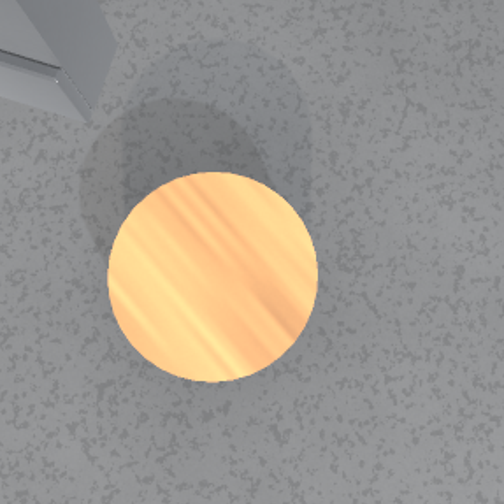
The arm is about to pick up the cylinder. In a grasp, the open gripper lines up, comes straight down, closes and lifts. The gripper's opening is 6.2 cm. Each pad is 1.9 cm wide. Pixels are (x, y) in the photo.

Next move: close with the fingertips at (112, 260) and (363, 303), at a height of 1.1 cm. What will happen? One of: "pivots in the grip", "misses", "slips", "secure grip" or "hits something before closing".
secure grip
